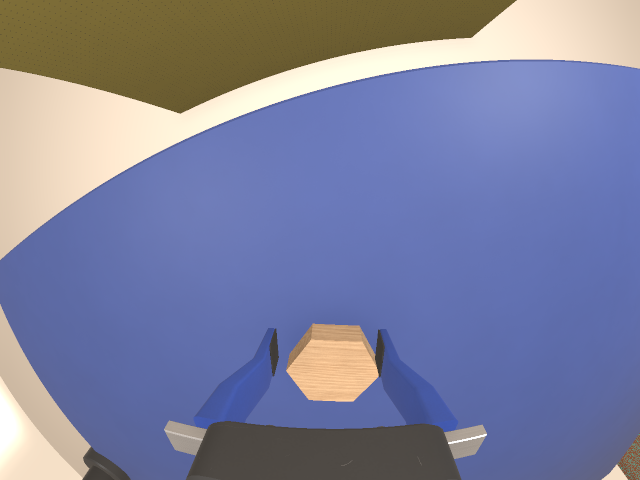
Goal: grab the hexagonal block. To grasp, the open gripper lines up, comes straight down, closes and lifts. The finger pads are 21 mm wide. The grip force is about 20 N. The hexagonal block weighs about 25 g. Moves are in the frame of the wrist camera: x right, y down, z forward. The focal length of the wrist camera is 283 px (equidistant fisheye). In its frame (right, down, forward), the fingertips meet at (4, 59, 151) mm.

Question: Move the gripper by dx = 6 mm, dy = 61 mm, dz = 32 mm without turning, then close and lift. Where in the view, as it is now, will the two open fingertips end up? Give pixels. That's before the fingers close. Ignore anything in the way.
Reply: (295, 402) and (371, 402)

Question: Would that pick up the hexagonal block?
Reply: No.

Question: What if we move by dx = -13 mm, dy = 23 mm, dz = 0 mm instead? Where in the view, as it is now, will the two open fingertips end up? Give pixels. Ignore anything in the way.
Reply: (257, 377) and (351, 380)

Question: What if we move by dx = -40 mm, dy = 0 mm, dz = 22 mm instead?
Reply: (223, 328) and (307, 333)
